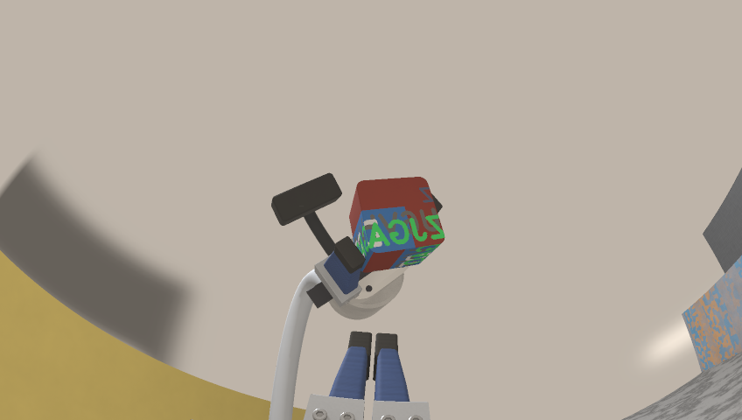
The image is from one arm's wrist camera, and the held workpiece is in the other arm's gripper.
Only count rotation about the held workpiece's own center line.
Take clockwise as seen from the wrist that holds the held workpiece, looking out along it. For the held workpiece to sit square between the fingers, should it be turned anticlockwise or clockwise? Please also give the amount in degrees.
clockwise, 26°
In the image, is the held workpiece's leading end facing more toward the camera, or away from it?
toward
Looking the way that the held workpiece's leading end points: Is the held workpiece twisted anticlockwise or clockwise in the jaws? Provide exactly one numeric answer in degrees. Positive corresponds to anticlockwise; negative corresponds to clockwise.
26
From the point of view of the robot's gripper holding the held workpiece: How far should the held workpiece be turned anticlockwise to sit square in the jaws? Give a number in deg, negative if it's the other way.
-26
